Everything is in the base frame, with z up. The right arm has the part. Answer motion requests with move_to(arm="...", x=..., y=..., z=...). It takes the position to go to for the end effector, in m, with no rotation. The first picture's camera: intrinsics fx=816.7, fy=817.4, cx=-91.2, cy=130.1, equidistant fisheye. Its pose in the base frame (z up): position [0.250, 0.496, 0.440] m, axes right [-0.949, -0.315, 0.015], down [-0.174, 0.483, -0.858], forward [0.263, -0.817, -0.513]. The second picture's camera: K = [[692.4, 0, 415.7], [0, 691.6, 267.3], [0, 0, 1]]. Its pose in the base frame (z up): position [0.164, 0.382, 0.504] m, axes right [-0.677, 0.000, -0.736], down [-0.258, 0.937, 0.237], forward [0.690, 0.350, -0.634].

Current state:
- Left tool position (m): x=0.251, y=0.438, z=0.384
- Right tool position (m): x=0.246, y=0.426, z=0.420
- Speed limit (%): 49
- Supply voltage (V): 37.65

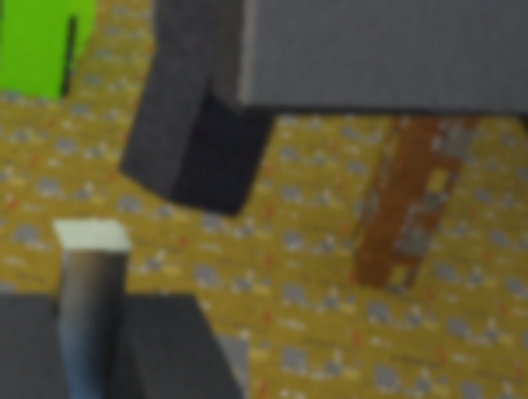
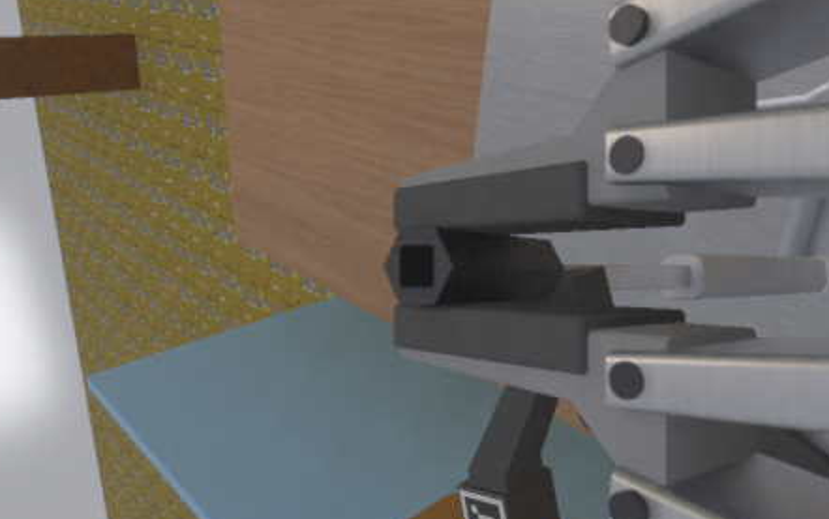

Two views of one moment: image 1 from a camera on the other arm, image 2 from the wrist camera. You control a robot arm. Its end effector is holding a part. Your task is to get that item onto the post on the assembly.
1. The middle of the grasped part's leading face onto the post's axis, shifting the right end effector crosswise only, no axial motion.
move_to(arm="right", x=0.254, y=0.430, z=0.421)
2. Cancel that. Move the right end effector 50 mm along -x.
move_to(arm="right", x=0.196, y=0.426, z=0.420)
